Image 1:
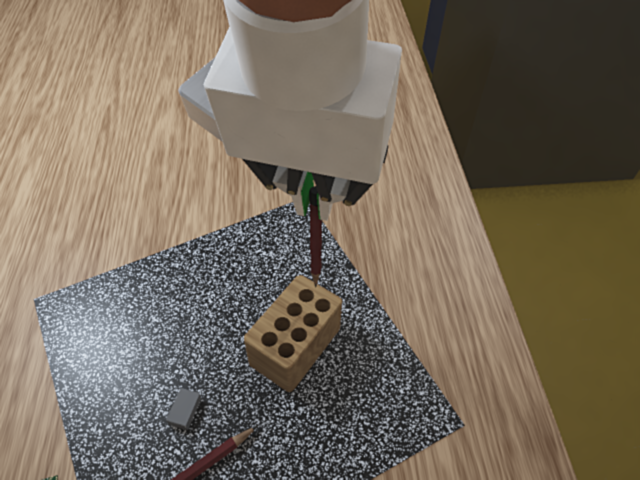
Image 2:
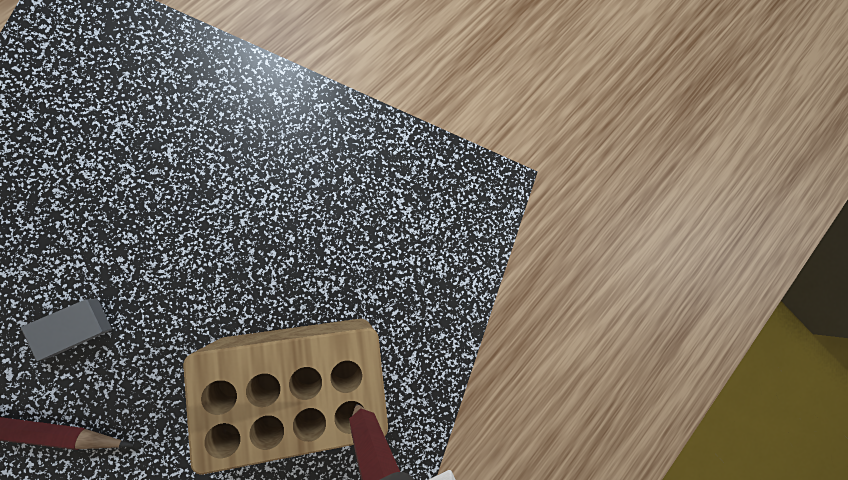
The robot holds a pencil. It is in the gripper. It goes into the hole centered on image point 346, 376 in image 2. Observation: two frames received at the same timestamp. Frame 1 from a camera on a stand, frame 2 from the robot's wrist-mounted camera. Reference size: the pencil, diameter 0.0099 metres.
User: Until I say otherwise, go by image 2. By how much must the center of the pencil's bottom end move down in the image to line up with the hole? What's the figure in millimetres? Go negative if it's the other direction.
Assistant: -7.3

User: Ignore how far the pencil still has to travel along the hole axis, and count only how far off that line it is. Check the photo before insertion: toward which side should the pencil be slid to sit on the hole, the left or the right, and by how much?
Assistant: The left, 3.7 mm

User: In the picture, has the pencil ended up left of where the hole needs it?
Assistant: No

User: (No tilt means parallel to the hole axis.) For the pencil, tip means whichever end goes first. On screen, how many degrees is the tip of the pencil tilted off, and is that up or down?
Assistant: 2°, down

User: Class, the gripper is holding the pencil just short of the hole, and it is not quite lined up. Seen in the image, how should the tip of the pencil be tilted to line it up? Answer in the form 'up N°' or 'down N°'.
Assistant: up 2°

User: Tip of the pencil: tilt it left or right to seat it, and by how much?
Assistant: Right by 2°

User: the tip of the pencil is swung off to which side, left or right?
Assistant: left
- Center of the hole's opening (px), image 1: (306, 295)
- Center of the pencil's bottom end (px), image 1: (315, 286)
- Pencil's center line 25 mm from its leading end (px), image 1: (315, 268)
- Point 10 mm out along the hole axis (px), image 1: (306, 289)
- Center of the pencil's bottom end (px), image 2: (357, 405)
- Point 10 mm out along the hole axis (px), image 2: (347, 382)
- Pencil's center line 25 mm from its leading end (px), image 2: (363, 425)
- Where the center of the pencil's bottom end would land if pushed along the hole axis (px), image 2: (354, 393)
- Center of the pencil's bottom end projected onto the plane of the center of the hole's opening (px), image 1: (315, 297)
